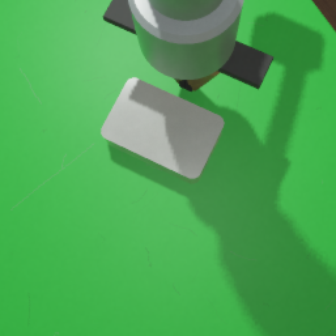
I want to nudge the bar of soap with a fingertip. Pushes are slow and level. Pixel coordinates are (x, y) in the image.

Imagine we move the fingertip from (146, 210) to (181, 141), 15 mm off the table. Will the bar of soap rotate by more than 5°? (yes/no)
yes

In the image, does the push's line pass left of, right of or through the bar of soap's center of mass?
Right of it

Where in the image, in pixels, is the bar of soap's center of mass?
(163, 131)

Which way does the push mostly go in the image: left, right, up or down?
up
